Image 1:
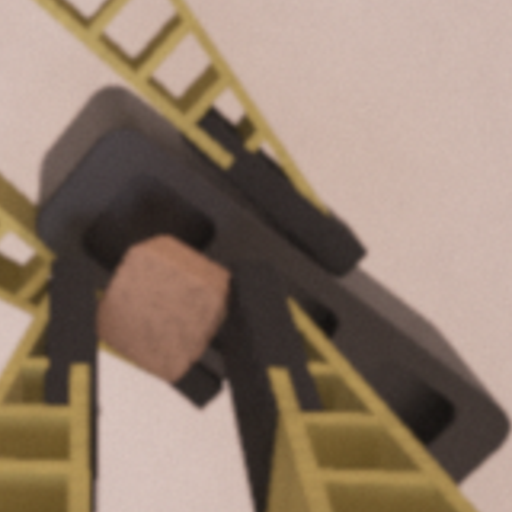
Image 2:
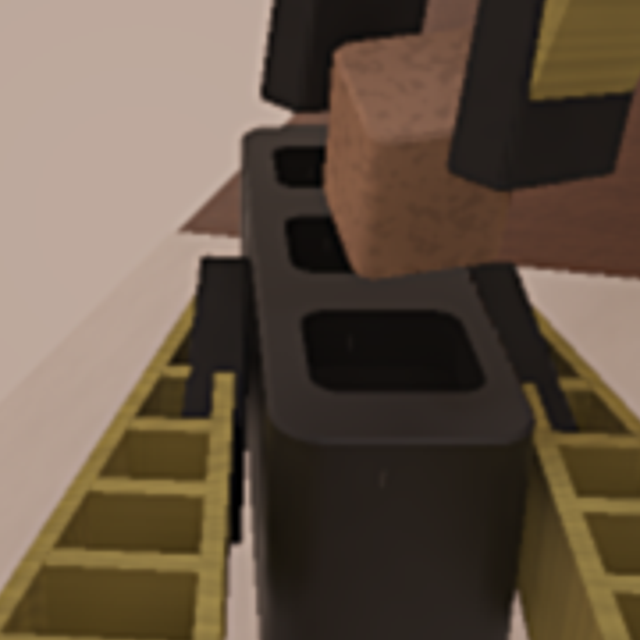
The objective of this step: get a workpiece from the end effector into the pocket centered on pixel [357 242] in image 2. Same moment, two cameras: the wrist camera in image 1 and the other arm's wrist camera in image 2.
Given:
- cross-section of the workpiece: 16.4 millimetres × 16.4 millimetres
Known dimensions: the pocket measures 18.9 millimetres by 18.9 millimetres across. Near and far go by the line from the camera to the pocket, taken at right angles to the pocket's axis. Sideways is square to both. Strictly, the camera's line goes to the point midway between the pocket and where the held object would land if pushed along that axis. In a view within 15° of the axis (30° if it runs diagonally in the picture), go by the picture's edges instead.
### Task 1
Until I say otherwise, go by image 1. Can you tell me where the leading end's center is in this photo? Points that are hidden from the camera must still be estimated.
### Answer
(177, 297)
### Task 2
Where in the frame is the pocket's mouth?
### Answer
(271, 329)
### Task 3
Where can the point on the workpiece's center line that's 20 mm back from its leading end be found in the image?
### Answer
(153, 314)
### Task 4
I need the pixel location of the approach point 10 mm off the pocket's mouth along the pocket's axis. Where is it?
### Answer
(281, 353)
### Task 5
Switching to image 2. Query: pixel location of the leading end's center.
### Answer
(408, 221)
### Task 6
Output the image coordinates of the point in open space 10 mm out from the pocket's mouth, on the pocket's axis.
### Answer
(361, 172)
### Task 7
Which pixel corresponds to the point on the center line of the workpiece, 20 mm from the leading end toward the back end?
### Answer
(428, 82)
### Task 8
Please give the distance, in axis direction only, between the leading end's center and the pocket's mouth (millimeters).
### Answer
12 mm
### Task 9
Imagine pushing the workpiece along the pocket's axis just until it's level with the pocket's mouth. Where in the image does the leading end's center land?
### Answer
(402, 317)
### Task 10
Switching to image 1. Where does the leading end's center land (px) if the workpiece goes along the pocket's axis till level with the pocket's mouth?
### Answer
(170, 272)
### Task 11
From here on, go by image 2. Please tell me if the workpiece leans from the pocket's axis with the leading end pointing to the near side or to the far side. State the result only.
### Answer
Far side
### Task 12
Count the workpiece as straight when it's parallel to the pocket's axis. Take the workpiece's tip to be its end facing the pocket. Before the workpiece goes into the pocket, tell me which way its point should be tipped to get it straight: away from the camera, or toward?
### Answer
Toward
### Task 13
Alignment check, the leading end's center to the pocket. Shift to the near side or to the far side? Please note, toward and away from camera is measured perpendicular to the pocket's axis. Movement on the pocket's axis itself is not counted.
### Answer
Far side
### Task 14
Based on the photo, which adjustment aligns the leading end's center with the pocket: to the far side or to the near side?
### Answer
Far side
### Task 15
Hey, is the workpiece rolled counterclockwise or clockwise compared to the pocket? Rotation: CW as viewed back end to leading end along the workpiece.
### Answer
Counterclockwise
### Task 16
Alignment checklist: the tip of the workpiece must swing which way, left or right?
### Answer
right
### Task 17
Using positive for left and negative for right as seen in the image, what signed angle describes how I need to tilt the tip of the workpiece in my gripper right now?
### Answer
-3°
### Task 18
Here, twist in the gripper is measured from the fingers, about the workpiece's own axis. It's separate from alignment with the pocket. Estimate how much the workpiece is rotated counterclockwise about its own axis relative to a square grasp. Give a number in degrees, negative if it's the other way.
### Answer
-30
